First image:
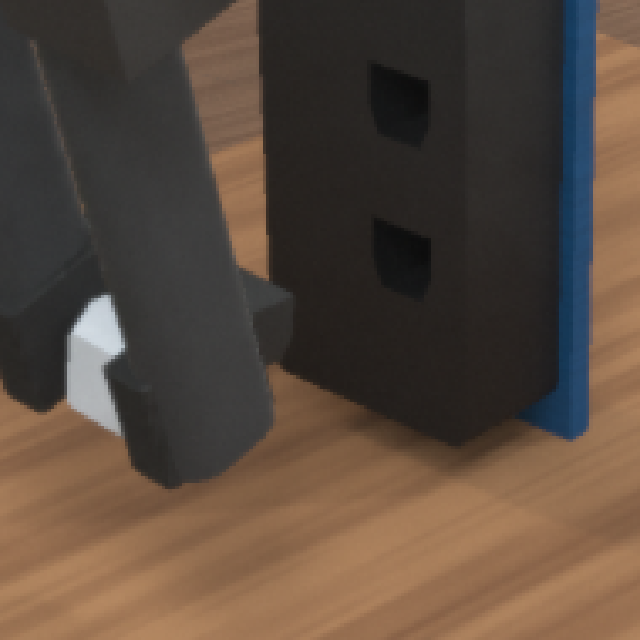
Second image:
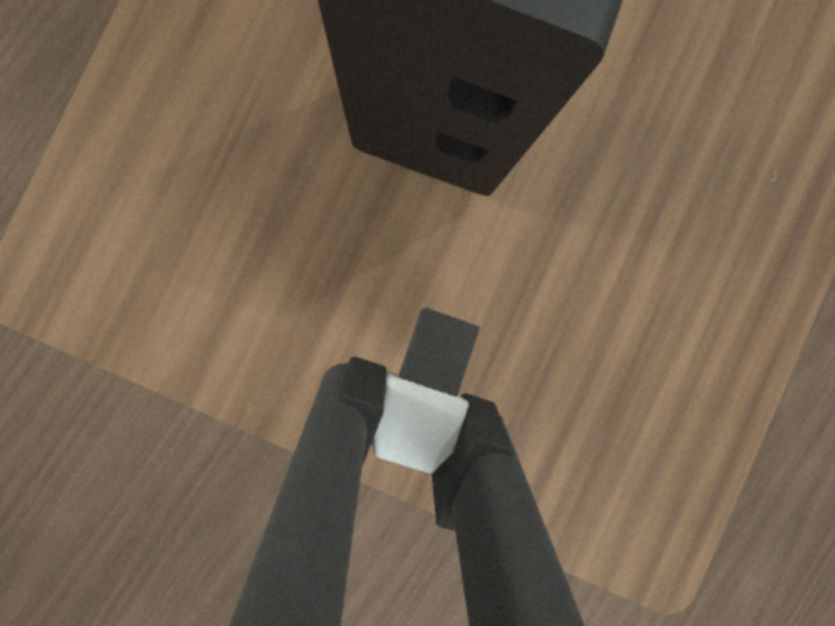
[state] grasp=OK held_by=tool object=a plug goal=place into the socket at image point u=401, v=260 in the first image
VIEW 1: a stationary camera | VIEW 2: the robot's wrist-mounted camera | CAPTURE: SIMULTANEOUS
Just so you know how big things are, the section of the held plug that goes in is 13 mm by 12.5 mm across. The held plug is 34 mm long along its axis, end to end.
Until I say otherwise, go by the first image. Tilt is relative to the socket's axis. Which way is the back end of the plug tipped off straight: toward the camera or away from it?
The back end is tipped toward the camera.

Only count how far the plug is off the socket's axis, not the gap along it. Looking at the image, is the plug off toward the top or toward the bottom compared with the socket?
It's off toward the top of the image.

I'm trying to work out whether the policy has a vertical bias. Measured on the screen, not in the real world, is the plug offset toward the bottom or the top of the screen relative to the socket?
Top

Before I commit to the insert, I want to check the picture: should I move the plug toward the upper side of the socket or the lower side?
Move it toward the lower side in the picture.

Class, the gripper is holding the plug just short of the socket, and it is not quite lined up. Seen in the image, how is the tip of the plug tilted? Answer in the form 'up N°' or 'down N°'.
down 3°

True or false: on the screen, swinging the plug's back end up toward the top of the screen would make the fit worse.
True

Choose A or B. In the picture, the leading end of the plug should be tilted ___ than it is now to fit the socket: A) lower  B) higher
B

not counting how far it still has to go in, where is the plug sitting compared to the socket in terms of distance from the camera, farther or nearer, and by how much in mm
nearer, 14.4 mm

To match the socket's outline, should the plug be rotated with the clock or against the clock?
against
